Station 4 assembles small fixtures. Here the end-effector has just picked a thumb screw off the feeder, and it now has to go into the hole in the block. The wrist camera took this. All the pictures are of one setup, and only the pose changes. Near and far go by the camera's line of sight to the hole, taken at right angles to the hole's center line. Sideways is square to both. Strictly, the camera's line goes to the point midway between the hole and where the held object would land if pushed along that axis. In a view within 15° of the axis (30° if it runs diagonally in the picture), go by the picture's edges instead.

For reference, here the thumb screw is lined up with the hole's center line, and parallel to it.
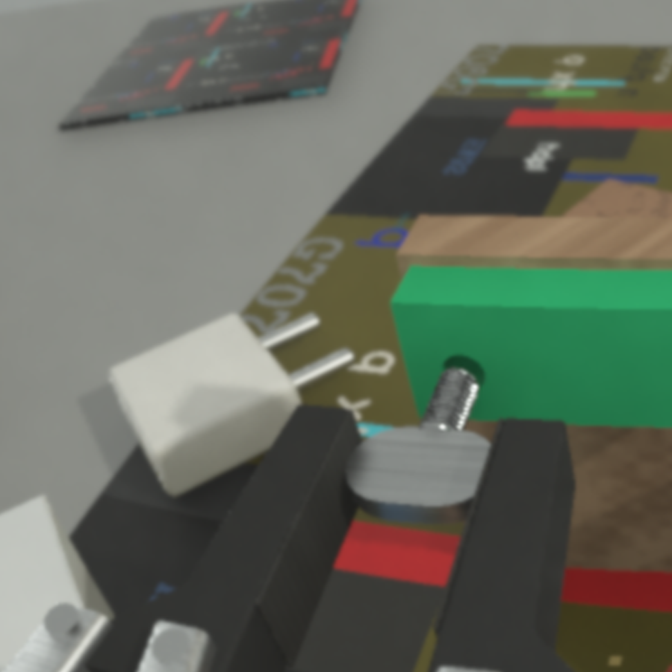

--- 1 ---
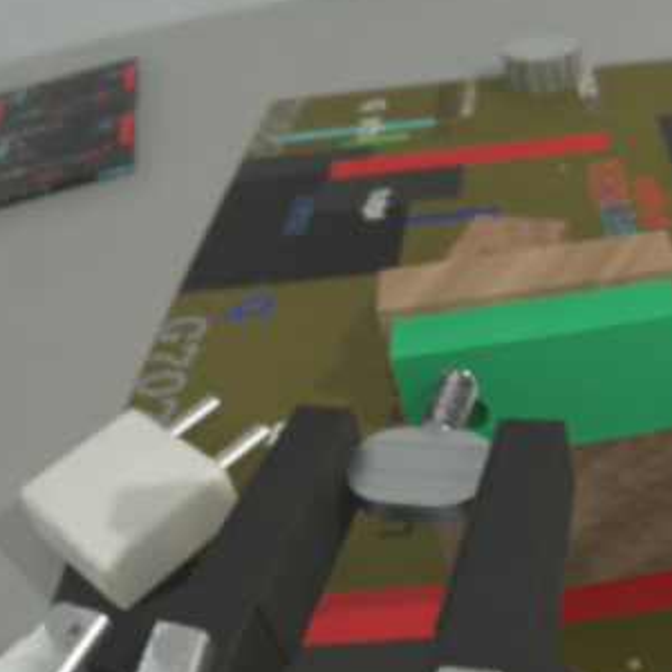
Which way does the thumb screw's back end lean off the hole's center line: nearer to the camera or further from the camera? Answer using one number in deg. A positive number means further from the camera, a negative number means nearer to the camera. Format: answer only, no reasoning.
2.4
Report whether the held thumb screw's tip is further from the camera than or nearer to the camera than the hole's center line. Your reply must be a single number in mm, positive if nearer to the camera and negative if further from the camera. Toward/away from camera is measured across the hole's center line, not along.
6.6
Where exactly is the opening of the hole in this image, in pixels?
(466, 415)
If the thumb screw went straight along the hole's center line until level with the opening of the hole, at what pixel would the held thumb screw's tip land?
(458, 379)

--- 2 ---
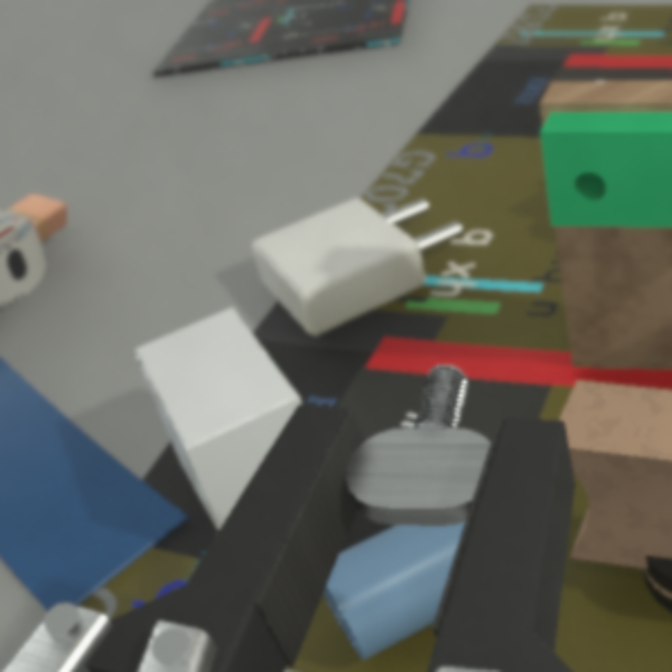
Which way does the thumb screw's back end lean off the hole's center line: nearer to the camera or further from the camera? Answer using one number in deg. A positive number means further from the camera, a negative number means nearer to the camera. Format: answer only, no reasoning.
0.8
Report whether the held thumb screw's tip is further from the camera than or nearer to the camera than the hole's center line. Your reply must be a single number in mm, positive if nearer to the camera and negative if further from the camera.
0.7
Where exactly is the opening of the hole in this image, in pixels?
(590, 187)
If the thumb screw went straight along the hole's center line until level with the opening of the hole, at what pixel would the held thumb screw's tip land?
(541, 163)

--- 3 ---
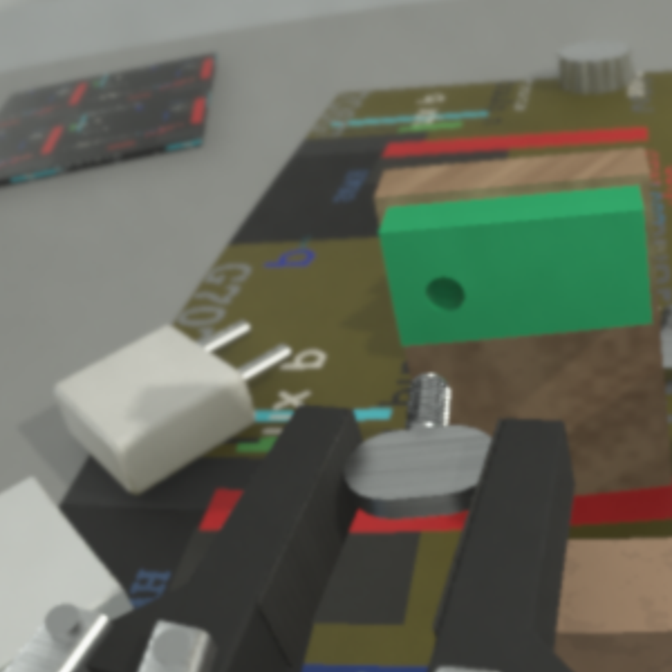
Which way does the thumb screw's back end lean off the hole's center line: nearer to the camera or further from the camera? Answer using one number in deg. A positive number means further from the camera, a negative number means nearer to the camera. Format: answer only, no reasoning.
-1.1
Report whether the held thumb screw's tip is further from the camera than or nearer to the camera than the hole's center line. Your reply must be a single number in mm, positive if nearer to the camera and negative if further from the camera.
-2.7
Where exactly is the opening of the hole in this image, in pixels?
(444, 294)
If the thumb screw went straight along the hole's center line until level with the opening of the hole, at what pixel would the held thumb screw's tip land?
(442, 308)

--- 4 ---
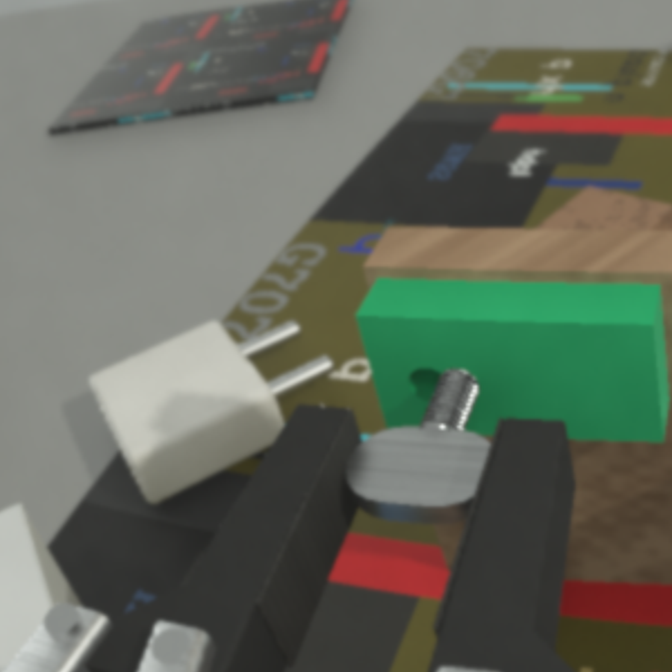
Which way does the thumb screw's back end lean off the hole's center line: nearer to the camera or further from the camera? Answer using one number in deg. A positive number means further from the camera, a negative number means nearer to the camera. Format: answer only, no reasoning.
0.2
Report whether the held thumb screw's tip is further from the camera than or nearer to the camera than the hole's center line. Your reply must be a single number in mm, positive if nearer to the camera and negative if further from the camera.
3.0
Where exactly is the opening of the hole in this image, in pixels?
(429, 385)
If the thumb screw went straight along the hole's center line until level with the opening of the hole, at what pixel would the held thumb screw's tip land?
(460, 382)

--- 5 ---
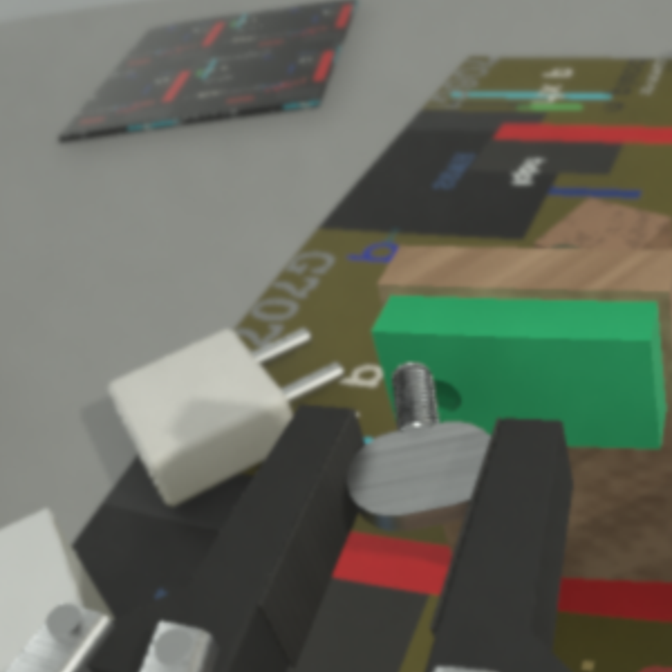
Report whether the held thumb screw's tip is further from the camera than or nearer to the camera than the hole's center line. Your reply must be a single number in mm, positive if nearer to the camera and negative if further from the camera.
8.3
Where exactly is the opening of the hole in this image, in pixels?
(441, 396)
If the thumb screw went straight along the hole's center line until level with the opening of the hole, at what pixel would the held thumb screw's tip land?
(426, 345)

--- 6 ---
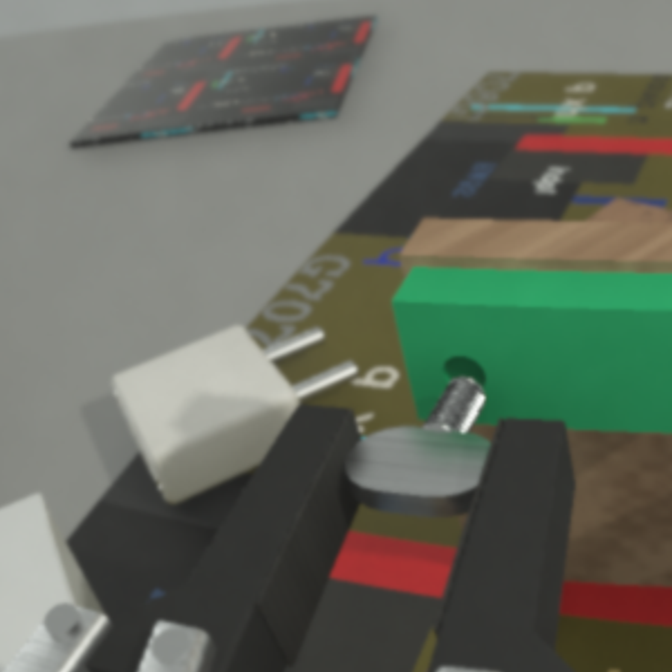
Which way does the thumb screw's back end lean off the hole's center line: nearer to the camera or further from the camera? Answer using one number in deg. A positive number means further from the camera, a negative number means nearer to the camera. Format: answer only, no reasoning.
-3.4
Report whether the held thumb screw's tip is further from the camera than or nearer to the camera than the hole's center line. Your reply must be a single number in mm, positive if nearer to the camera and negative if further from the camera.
-1.8
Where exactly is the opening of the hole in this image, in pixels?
(464, 374)
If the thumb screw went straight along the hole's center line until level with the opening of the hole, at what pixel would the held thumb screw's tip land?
(469, 387)

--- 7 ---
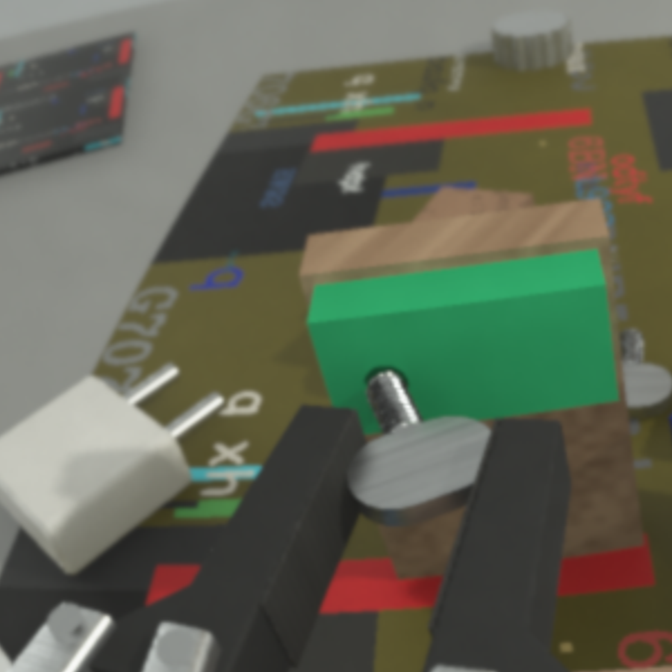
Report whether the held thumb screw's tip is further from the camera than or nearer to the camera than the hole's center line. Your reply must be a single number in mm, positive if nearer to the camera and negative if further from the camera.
-0.2
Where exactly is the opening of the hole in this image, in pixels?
(386, 383)
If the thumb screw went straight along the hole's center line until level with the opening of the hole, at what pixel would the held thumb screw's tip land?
(385, 384)
